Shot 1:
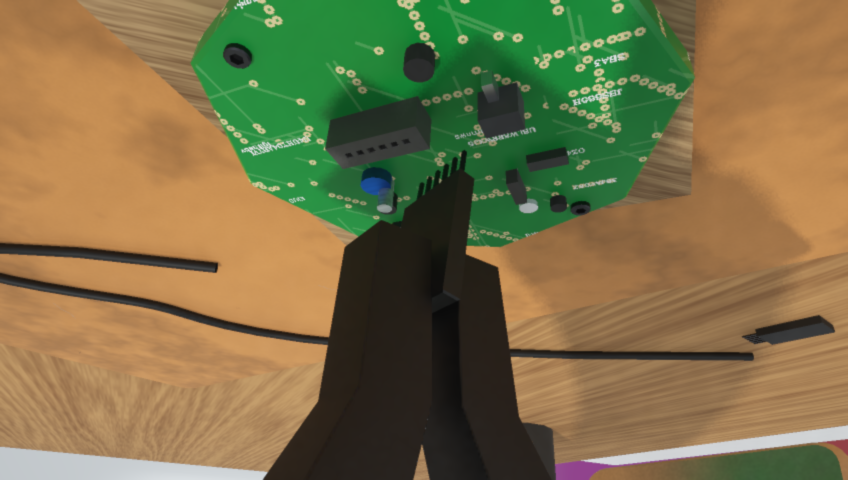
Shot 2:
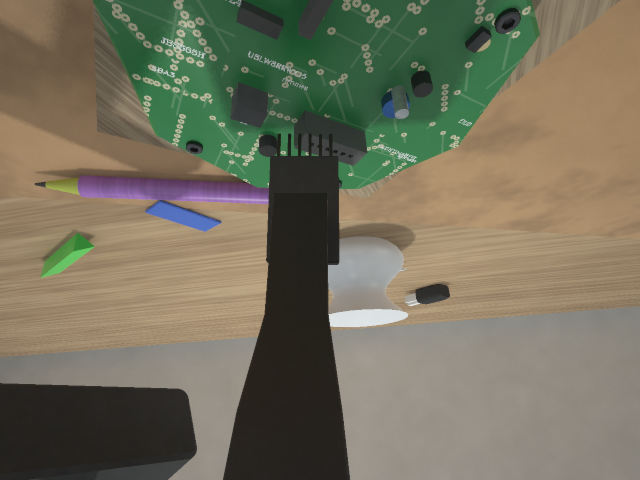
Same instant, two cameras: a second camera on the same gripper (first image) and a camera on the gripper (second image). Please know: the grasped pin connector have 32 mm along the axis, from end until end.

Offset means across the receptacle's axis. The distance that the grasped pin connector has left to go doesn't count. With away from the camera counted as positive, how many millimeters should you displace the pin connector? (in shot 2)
11.3 mm
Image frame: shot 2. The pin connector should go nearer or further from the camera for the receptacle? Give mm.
Further, 11.3 mm.
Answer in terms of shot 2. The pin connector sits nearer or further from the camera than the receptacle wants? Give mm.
Nearer, 11.3 mm.
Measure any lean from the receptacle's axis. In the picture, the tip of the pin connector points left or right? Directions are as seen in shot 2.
right
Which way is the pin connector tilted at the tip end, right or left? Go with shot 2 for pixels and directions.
Right
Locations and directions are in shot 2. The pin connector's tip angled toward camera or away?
toward
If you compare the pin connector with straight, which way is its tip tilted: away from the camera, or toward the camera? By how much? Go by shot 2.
Toward the camera, 9 degrees
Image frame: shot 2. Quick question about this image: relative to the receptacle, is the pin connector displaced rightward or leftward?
It's displaced leftward.
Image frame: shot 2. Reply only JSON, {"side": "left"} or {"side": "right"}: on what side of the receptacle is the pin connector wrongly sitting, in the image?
{"side": "left"}
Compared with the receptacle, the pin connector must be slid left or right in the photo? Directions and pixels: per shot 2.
Right
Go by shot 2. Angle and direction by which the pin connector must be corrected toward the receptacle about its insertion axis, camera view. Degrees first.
29° clockwise
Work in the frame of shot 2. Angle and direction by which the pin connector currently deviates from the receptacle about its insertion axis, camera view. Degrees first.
29° counterclockwise
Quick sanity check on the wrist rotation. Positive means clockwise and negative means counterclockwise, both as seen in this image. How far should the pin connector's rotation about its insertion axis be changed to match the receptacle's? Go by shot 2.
29°
